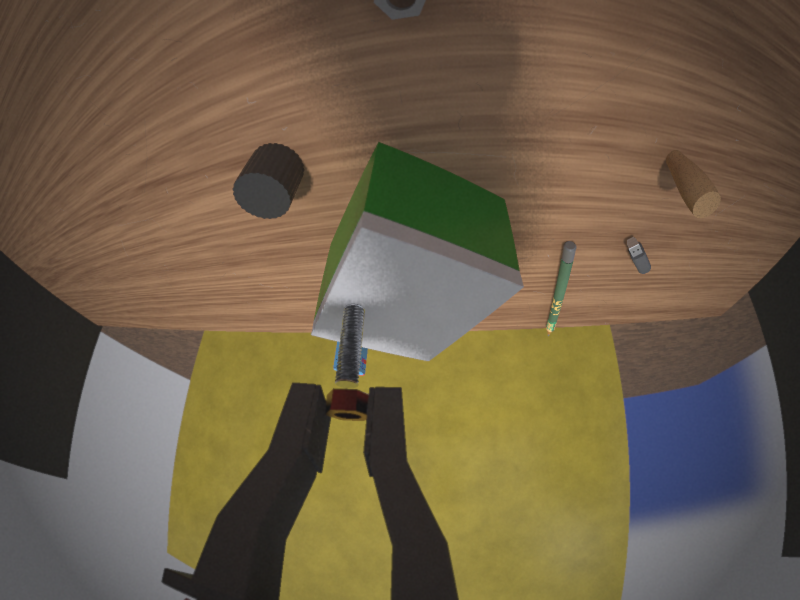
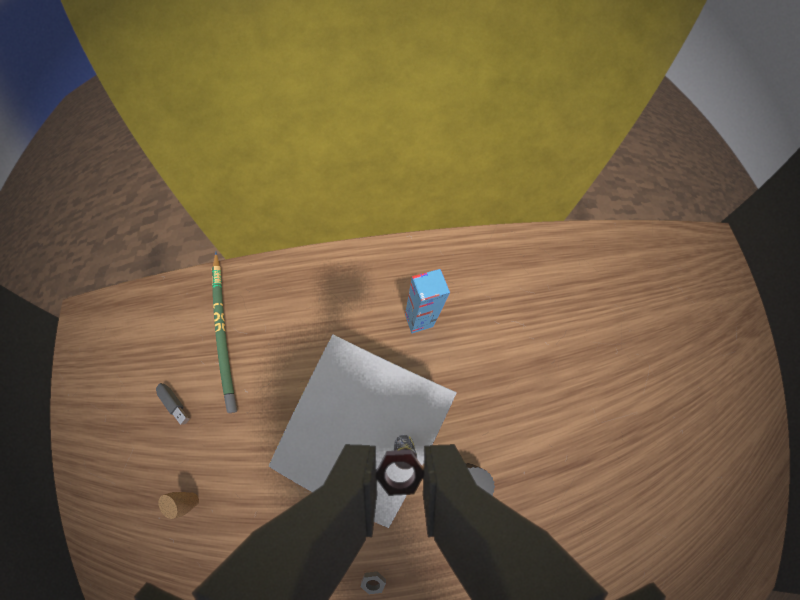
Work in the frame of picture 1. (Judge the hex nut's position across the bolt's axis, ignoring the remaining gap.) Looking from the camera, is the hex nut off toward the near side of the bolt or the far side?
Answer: Near side
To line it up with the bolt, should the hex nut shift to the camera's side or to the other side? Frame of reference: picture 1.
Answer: the other side
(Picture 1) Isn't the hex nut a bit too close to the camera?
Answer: Yes
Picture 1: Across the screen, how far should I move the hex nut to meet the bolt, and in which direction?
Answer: 2 mm to the left
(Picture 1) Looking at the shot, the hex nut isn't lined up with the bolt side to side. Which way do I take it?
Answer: Left
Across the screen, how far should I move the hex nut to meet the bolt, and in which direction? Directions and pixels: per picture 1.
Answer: 2 mm to the left
